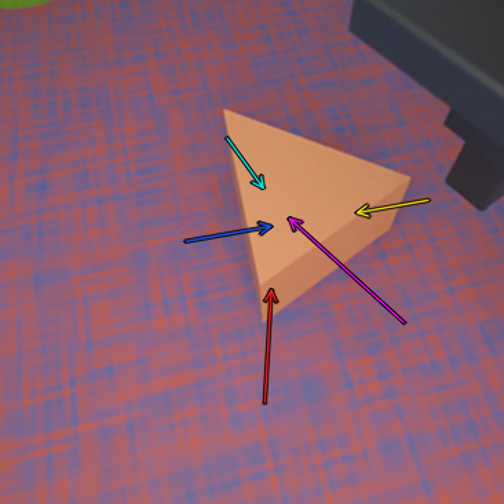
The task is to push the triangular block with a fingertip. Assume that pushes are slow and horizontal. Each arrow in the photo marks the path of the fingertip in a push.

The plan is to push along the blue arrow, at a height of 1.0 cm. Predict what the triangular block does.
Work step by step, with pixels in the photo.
The push goes from [185, 241] to [270, 226].
In the photo, it goes mostly right.
The center of mass is at [295, 212]. Projected to the push's height, it's at [294, 222].
The push's line passes through the center of mass.
Pushing right, through the center of mass, slides it with almost no turn.
Answer: It slides along with almost no turn.
